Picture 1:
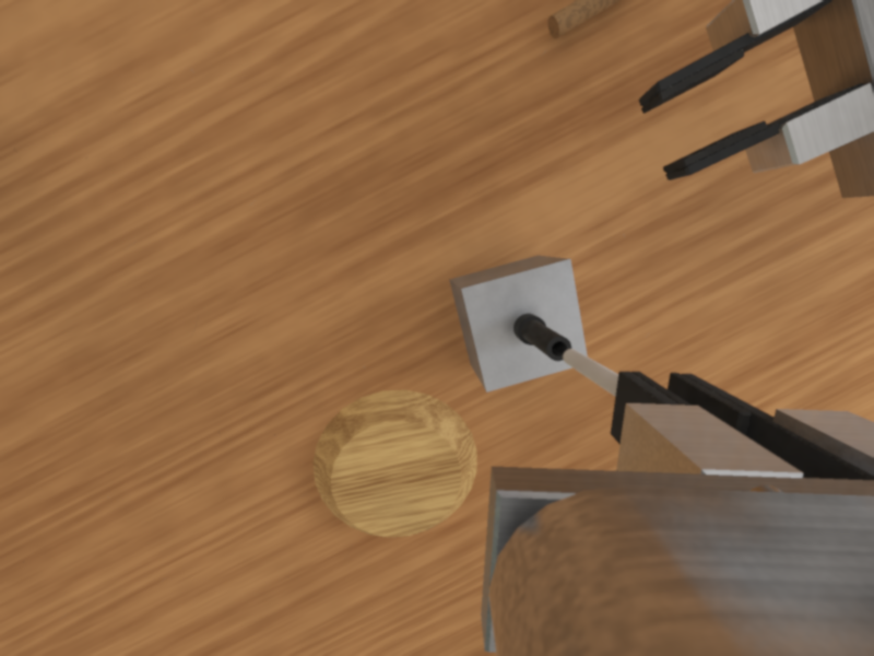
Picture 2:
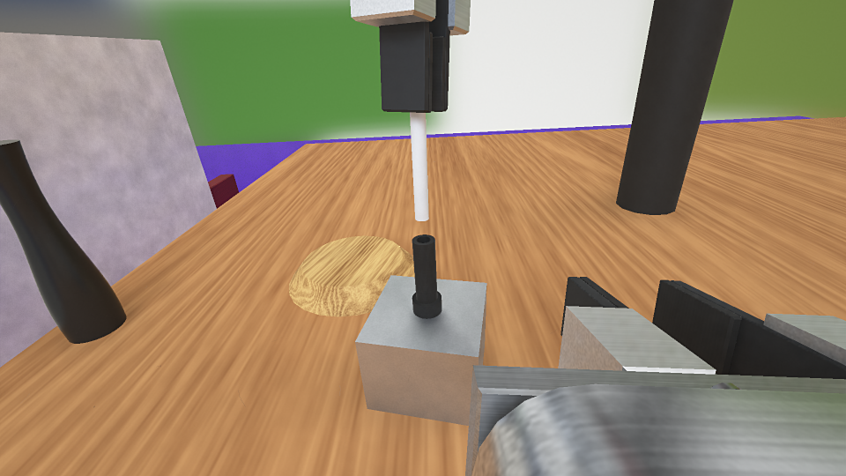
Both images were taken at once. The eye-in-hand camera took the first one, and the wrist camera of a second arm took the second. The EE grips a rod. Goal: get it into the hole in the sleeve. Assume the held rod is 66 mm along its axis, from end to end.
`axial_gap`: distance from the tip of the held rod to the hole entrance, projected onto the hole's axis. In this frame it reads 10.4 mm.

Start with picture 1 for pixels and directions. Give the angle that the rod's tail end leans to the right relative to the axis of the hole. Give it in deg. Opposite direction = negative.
0

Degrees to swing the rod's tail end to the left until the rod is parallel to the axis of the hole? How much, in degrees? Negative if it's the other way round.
0

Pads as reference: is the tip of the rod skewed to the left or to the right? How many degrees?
7° left
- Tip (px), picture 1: (570, 356)
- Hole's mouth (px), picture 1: (559, 348)
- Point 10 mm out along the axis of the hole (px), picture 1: (570, 356)
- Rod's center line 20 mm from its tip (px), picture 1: (598, 373)
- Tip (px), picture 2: (422, 218)
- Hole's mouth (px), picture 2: (423, 239)
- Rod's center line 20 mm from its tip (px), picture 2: (420, 173)
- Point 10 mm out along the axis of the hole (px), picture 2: (422, 219)
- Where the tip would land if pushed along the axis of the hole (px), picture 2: (423, 239)
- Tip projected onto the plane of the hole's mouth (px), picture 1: (559, 349)
